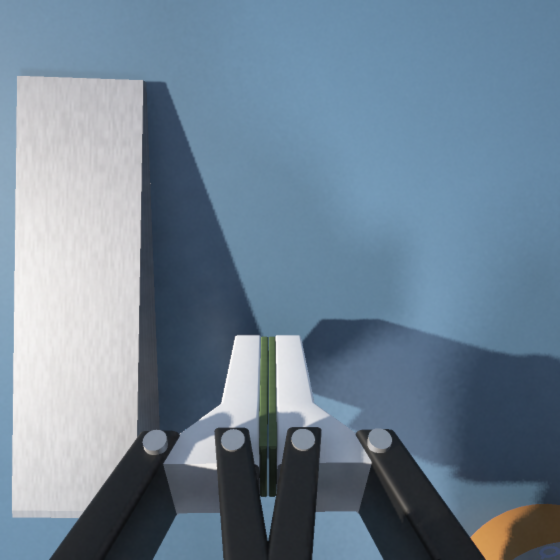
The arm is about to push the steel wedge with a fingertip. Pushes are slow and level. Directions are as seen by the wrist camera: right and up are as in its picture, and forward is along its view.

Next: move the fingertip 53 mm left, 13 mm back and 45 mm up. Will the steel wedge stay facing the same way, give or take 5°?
No.

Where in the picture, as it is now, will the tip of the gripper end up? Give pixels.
(38, 180)

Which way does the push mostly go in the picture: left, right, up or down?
left

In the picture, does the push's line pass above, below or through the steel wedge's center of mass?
Above it
